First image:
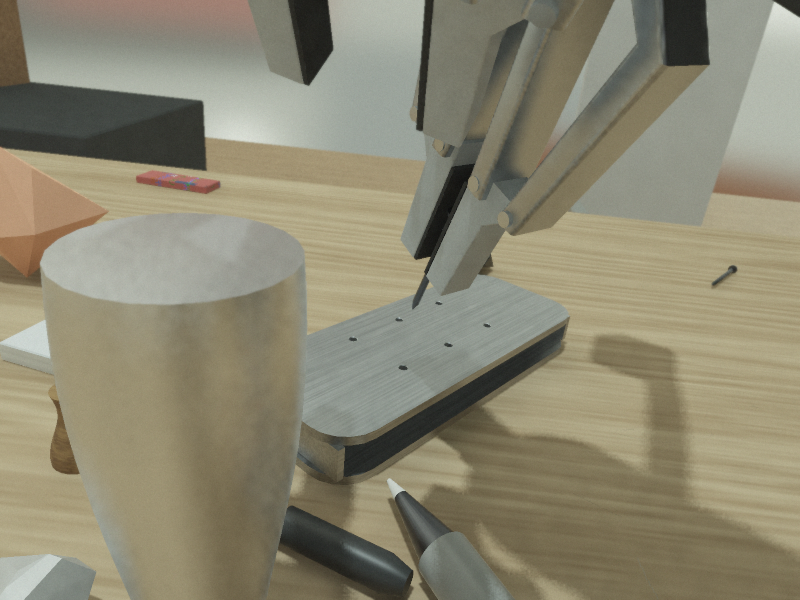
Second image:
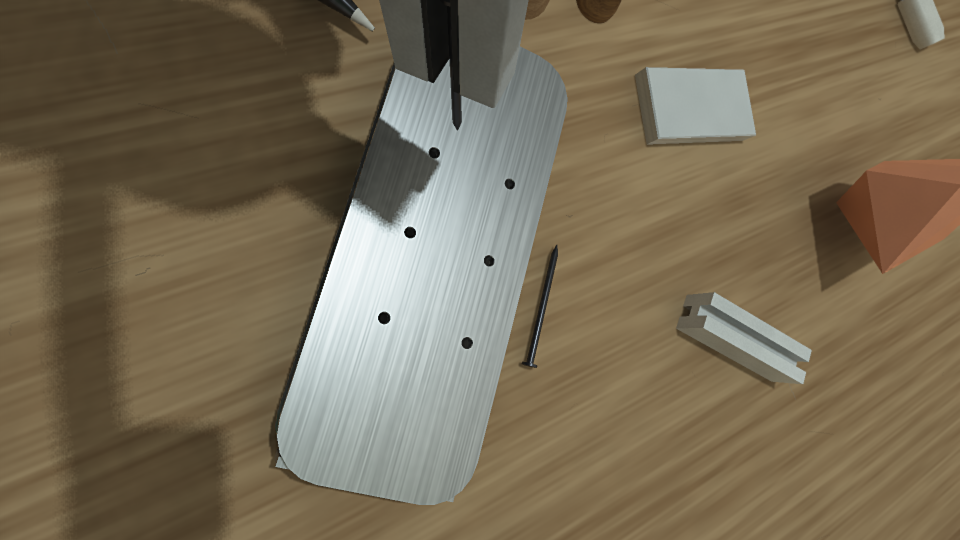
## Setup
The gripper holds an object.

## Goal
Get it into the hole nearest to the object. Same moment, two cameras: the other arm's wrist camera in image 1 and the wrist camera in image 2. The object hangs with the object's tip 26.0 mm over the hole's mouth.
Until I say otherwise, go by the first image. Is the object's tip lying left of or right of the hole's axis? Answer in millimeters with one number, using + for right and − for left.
+1.1

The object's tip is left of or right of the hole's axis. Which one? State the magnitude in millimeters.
right, 1.1 mm

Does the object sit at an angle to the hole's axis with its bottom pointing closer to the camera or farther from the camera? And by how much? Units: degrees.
farther, 22°

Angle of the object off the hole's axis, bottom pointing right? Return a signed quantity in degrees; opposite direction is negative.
-12

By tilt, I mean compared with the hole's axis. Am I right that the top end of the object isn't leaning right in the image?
No
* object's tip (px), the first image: (412,309)
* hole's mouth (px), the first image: (403,367)
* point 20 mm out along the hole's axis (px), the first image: (408,323)
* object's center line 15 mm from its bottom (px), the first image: (424,283)
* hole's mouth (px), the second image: (434,152)
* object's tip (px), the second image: (457,130)
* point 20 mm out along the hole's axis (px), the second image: (453,133)
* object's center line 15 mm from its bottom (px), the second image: (456,97)
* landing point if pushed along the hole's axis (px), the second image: (432,155)
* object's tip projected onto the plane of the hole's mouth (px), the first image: (406,366)
